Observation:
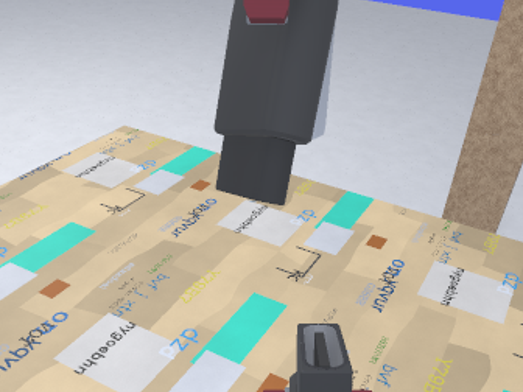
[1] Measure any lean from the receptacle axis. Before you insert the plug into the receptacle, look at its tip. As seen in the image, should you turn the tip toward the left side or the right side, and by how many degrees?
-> The right side, 11 degrees
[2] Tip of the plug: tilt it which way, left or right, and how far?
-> 11° to the right
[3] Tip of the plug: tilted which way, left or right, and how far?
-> 11° to the left
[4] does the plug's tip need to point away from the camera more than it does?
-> yes
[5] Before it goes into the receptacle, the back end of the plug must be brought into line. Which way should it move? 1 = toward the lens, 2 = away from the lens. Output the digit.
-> 1
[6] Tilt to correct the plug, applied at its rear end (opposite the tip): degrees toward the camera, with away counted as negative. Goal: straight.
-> 5°
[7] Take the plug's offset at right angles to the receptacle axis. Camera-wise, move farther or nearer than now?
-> Nearer
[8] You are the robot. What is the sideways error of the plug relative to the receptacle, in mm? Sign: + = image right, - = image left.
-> -14.3 mm
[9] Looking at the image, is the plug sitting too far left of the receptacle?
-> Yes
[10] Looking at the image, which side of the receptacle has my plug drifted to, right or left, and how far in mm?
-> Left, 14.3 mm
